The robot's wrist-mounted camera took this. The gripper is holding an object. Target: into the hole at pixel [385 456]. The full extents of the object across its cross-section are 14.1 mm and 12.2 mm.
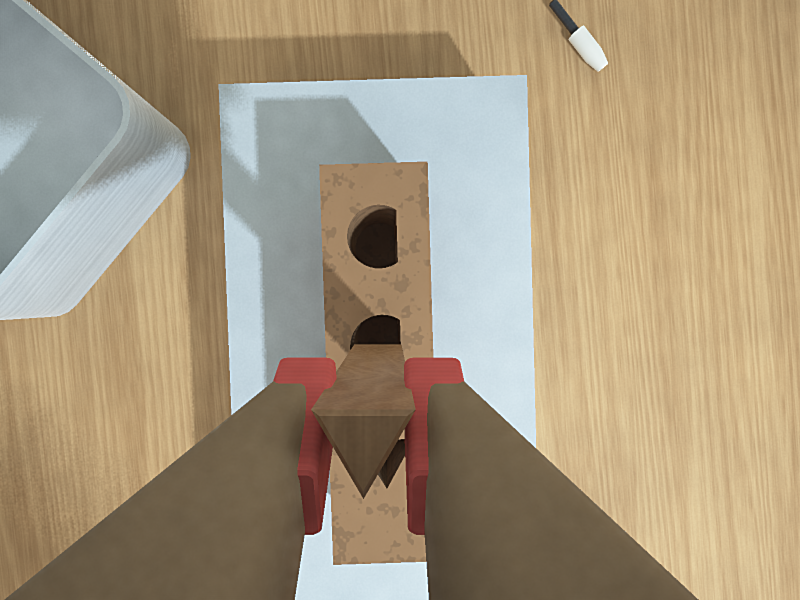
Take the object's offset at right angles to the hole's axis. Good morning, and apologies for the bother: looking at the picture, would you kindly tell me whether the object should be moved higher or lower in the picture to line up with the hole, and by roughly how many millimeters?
Lower, by 29.8 mm
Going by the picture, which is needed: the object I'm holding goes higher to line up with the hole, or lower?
lower
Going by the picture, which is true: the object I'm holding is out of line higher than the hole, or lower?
higher
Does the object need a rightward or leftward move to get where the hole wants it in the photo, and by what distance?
Rightward, 2.4 mm
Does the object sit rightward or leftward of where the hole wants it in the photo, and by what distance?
Leftward, 2.4 mm
